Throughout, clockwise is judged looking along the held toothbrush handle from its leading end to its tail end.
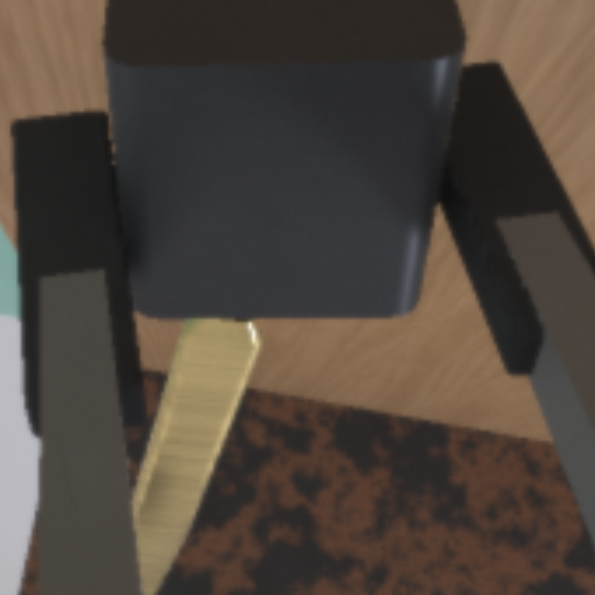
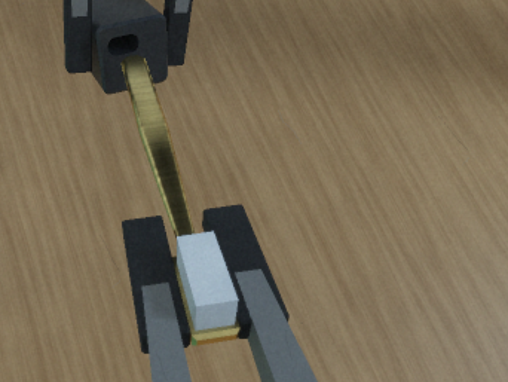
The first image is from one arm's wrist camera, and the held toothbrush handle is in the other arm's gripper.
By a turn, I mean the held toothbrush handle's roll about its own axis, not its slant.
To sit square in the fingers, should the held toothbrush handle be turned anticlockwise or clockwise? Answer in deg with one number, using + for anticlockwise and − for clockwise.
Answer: 0
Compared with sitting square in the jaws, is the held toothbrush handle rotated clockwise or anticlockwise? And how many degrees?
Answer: 0 degrees
